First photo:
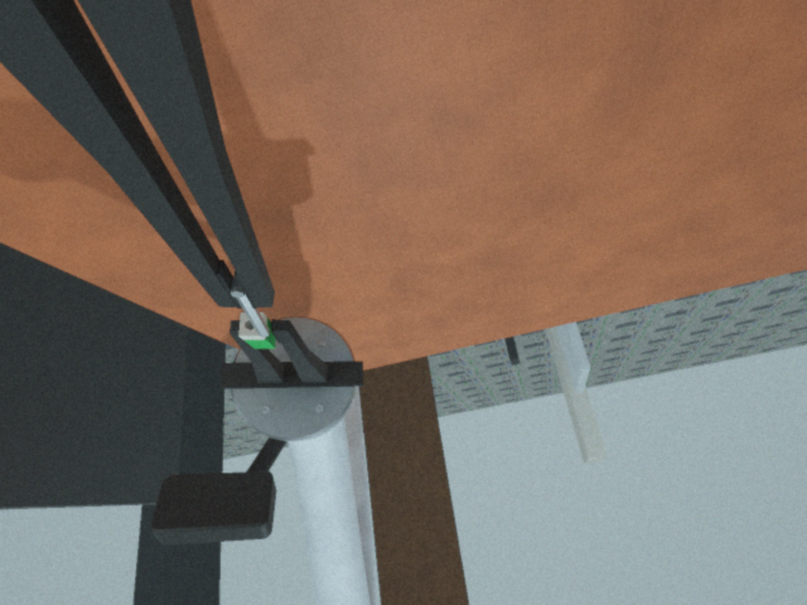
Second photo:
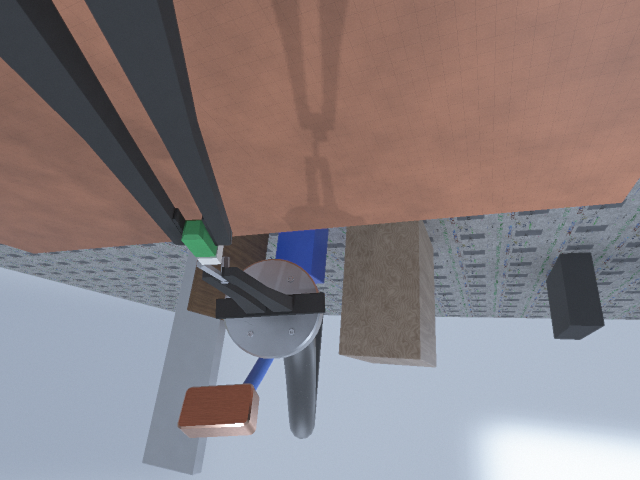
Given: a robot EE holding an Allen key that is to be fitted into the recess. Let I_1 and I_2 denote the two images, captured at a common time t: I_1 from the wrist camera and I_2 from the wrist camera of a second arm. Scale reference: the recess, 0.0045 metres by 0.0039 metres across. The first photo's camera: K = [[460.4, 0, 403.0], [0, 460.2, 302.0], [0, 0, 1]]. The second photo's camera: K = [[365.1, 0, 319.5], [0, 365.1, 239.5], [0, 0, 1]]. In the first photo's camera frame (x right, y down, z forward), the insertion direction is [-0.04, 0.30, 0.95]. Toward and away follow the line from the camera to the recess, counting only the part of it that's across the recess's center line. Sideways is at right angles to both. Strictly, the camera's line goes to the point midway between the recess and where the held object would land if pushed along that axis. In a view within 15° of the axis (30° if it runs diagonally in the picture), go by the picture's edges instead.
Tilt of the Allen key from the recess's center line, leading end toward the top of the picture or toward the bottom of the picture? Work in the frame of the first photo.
down
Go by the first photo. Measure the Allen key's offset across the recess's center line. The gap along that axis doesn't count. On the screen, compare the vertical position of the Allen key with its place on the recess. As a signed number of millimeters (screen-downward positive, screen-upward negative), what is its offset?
+4 mm
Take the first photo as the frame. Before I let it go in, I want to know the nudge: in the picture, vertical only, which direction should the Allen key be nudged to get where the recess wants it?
Up
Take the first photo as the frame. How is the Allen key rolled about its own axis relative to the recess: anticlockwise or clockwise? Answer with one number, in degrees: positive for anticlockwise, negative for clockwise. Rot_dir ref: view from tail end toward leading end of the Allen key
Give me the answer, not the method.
-1.5
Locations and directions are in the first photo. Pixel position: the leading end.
(264, 333)
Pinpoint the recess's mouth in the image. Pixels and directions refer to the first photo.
(251, 324)
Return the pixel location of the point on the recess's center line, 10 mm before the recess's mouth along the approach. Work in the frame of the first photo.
(243, 316)
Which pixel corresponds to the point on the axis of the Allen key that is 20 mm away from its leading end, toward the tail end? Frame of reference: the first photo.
(249, 308)
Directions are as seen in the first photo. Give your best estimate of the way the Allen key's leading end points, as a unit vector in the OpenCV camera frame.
[-0.02, 0.47, 0.88]
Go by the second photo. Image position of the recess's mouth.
(213, 255)
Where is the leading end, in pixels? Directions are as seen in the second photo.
(200, 263)
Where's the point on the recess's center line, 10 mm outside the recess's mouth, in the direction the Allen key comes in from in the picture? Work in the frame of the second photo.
(220, 264)
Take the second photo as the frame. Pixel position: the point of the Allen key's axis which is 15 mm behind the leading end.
(212, 271)
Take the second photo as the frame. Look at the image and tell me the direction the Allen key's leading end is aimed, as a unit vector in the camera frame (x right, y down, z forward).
[-0.08, -0.30, -0.95]
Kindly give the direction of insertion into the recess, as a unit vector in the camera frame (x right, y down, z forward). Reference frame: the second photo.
[-0.07, -0.47, -0.88]
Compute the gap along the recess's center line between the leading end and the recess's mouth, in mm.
0
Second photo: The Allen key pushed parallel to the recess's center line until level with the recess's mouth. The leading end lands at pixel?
(200, 263)
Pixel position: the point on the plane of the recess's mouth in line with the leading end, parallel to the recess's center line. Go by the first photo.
(264, 333)
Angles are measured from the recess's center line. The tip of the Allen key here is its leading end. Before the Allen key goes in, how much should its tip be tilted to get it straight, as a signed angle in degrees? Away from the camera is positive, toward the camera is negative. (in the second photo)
+7.8°
